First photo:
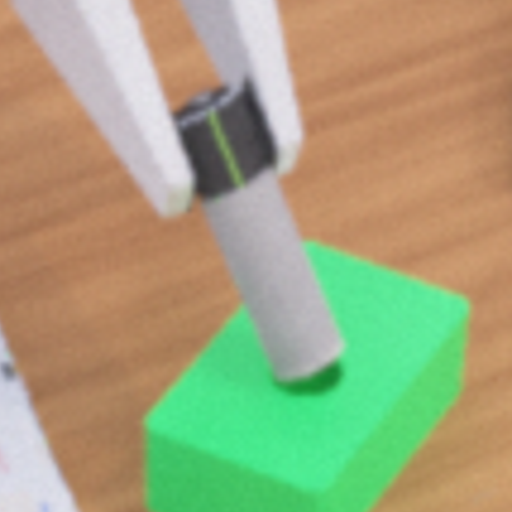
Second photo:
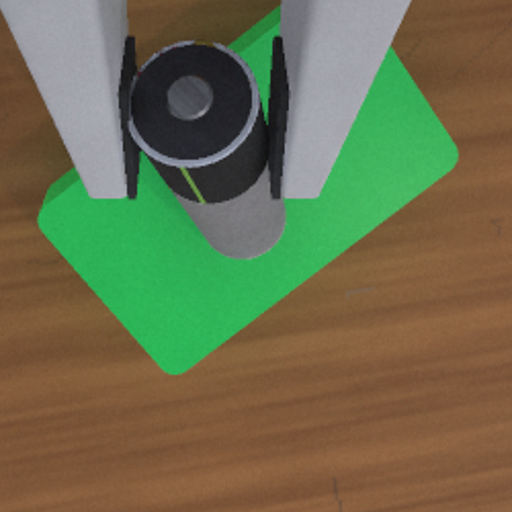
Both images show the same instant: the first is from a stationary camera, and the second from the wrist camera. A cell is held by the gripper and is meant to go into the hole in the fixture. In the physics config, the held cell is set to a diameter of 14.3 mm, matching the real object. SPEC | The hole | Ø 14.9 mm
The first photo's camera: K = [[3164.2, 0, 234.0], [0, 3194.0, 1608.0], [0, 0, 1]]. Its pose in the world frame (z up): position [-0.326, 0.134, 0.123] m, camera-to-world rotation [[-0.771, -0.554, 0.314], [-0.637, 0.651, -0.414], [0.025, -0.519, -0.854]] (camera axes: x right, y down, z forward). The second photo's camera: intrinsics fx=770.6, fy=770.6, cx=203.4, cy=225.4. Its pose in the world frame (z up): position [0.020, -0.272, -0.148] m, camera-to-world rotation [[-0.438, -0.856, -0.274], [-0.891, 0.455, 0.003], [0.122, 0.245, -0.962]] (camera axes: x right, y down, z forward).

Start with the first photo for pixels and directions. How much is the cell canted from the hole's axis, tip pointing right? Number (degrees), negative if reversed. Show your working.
Tip at (309, 362)
50 mm back along its center line: (201, 103)
If it were straight, that would be at (322, 119)
The difference has a component of 123.9 px left
At about 5.56 px/mm, that's 123.9 / 5.56 = 22.3 mm
Its back end leans asin(22.3 / 50) = 26° that way, so its tip points right
Answer: 26
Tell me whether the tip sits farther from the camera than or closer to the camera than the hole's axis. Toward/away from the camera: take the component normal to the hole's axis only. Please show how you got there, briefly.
The first photo: tip at (309, 362), hole at (305, 371)
The second photo: tip at (243, 217), hole at (240, 200)
Let g be the gap along the axis, d the offset away from the first photo's camera, and s the offset to the right in the first photo
s ≈ 0.8 mm
In the first photo it looks 1.7 mm out along the axis: 0.79 g + 0.61 d = 1.7
In the second photo it looks -1.5 mm across the axis (right is positive): 0.9 d + 0.43 s = -1.5
Solving: g = 3.7 mm, d = -2.0 mm
Answer: Closer
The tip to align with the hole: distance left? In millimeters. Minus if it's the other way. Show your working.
Tip at (309, 362), hole at (305, 371)
Gap along the axis ≈ 3.7 mm
Pushed straight in, it lands at (309, 378)
Its miss has a component of 4.3 px right
Scale that way ≈ 5.2 px/mm
Offset = 4.3 / 5.2 = 0.8 mm
Answer: 0.8
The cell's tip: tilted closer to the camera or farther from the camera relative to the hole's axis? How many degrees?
Closer, 19 deg
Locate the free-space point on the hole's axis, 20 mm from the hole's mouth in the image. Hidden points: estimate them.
(309, 279)
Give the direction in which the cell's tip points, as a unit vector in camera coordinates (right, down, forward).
[0.41, 0.71, 0.57]
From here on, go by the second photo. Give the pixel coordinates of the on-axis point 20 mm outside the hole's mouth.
(263, 229)
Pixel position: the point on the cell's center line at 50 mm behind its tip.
(190, 100)
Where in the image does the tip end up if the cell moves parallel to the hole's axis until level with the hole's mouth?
(239, 212)
